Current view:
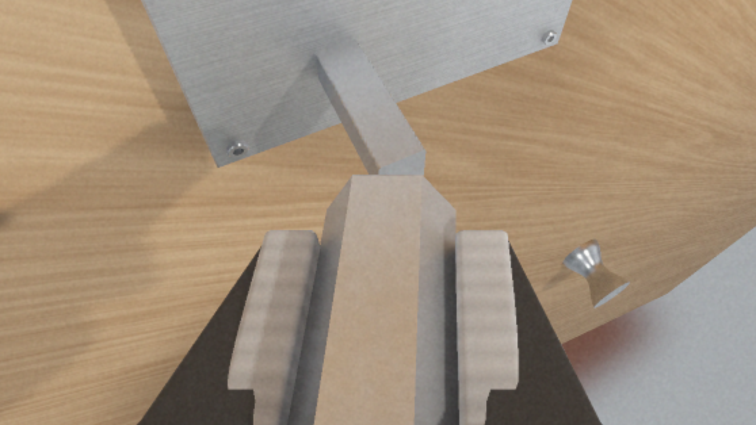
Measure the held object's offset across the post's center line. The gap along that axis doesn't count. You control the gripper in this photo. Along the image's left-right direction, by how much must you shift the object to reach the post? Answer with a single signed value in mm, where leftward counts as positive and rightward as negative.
-4 mm
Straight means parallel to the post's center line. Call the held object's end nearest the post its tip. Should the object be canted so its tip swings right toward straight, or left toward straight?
Left
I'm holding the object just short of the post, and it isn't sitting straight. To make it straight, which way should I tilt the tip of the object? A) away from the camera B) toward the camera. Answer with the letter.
B
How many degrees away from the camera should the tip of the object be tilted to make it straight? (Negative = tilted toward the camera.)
-14.7°
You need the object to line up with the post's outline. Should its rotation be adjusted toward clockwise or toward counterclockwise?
It should be adjusted toward clockwise.
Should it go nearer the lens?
No
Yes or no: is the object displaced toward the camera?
Yes
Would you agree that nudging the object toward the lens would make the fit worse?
Yes
